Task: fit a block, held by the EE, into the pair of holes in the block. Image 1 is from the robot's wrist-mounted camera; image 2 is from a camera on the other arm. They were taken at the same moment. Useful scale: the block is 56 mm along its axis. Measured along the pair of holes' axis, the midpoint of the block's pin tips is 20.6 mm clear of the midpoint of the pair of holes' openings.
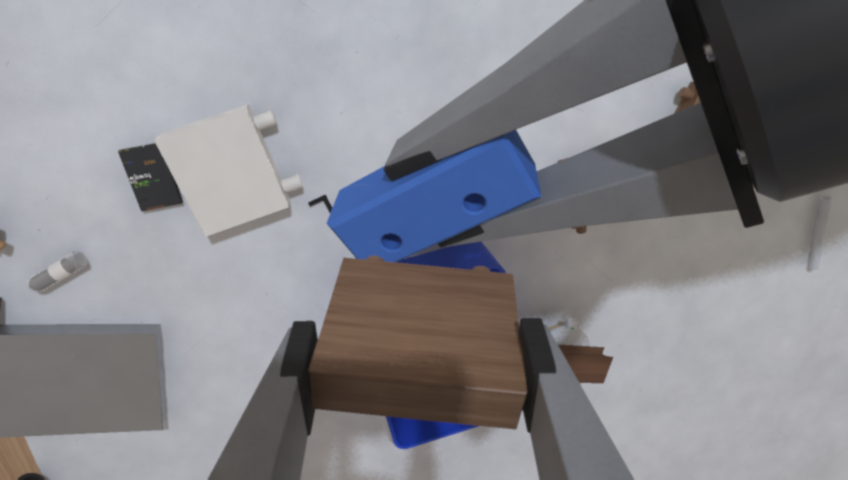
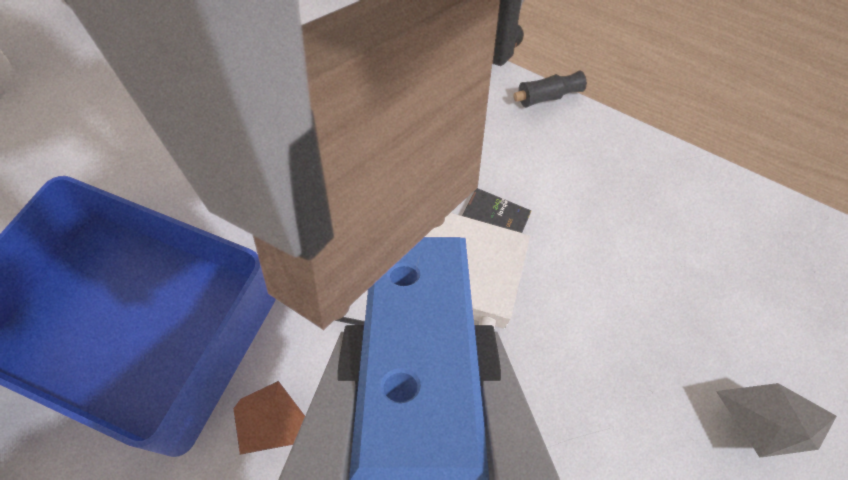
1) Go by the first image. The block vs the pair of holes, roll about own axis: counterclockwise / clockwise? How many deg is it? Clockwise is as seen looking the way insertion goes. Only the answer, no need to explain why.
Clockwise, 36°
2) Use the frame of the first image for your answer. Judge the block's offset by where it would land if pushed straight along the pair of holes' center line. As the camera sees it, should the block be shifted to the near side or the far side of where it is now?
the near side
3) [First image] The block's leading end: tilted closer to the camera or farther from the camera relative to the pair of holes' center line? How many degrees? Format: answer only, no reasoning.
Farther, 2°
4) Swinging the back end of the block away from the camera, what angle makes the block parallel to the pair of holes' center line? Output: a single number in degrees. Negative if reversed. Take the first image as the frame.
+2
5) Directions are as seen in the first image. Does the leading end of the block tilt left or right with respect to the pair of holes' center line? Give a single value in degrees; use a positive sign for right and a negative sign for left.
-1
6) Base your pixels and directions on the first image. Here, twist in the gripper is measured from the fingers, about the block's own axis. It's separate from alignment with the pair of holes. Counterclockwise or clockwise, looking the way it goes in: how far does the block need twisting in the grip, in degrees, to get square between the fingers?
counterclockwise, 4 degrees
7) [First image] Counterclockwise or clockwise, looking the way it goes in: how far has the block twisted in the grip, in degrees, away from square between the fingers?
clockwise, 4 degrees
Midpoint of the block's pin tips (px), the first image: (427, 268)
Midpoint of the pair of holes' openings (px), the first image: (431, 224)
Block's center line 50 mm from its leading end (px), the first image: (417, 383)
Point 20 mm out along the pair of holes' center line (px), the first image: (427, 257)
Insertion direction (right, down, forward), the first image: [0.08, -0.59, 0.80]
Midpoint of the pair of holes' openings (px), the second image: (402, 324)
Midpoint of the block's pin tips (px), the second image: (385, 260)
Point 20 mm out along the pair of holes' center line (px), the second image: (400, 268)
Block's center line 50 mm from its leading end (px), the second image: (377, 53)
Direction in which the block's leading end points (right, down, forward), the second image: [-0.02, 0.73, 0.69]
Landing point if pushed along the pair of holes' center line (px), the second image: (388, 317)
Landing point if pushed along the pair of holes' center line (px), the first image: (431, 233)
